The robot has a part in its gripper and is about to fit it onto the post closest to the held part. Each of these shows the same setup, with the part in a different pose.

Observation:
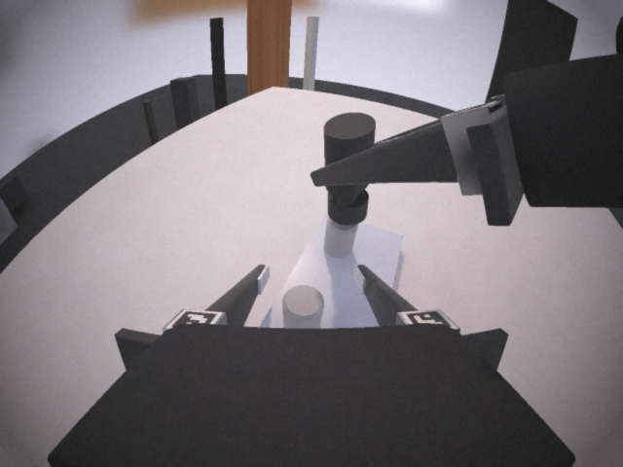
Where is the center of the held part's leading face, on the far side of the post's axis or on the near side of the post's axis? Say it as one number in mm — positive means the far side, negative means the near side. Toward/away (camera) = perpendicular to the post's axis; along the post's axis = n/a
-1
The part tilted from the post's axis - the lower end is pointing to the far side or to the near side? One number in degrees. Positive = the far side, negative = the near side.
2
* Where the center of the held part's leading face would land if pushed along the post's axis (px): (345, 222)
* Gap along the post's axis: 10 mm

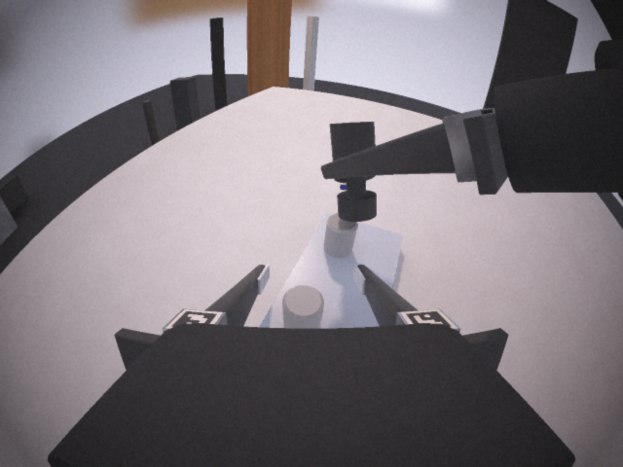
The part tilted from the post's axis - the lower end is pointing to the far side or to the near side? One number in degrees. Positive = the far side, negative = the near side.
-17
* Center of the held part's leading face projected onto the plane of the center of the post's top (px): (355, 221)
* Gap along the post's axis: 7 mm

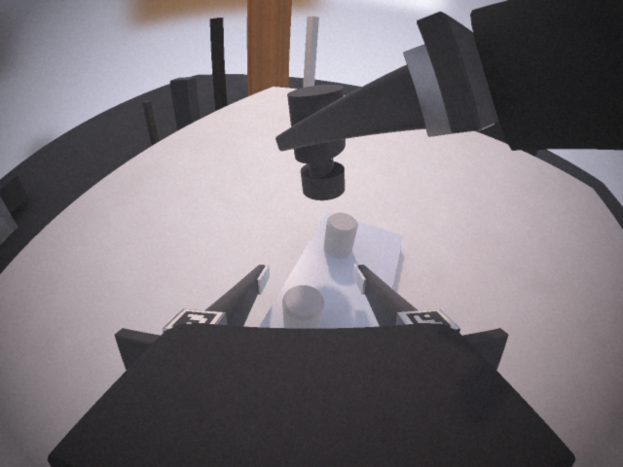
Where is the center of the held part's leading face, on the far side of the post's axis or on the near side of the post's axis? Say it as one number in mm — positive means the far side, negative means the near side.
-4
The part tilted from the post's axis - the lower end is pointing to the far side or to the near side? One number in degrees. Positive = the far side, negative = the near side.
-3
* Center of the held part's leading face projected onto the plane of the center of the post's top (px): (320, 220)
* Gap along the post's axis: 29 mm

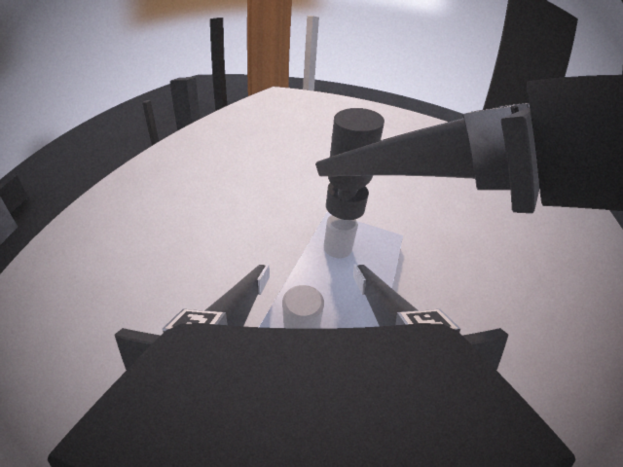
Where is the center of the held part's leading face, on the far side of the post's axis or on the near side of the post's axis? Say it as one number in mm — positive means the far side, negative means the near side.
0
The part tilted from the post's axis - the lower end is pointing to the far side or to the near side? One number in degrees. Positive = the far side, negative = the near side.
0
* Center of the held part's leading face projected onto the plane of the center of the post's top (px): (342, 221)
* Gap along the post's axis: 14 mm

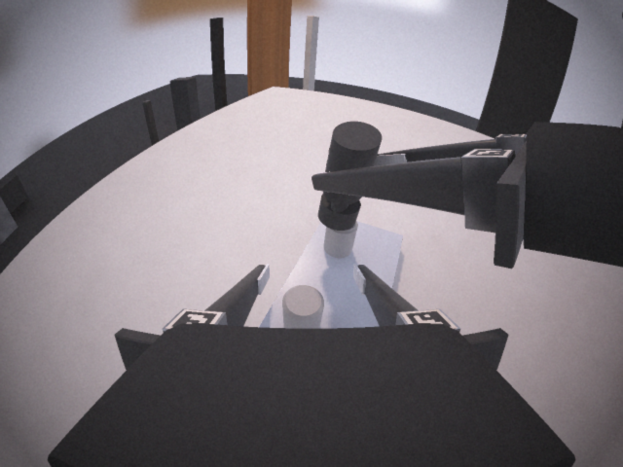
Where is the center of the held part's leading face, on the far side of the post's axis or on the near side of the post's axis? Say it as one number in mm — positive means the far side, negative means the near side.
-1
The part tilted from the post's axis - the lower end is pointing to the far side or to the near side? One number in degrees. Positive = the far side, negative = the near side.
1
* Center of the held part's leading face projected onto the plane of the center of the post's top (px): (336, 221)
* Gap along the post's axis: 4 mm

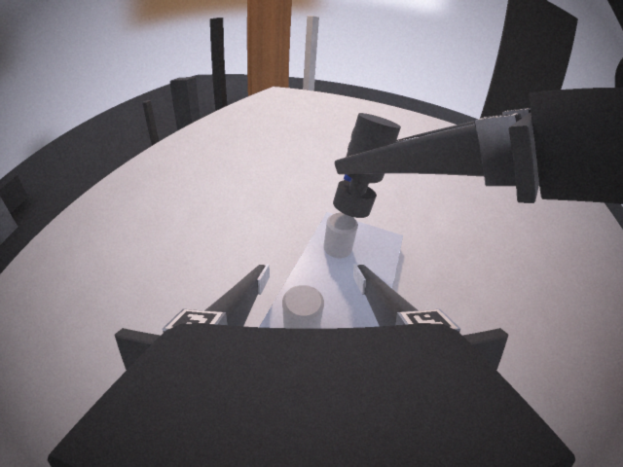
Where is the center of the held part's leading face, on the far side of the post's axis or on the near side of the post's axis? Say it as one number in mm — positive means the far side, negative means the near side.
4
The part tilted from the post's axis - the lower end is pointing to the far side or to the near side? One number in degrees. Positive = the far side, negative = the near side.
-11
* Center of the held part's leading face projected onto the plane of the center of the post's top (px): (349, 218)
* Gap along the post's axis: 11 mm

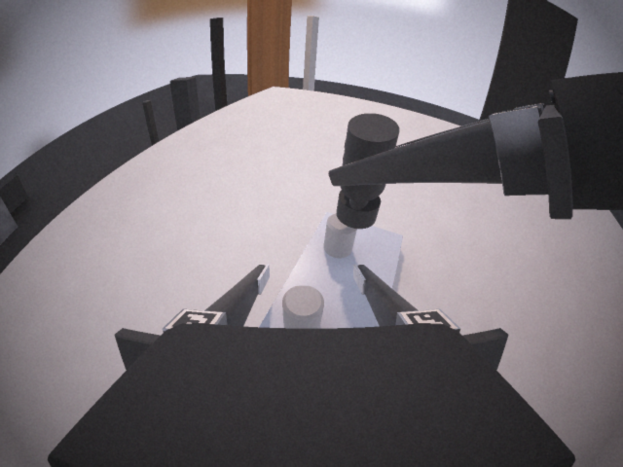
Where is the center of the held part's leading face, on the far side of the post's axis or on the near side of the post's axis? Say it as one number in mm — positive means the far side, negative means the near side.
-6
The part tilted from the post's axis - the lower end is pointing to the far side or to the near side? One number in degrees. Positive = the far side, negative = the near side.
2
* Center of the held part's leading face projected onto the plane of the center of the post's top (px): (353, 228)
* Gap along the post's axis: 13 mm
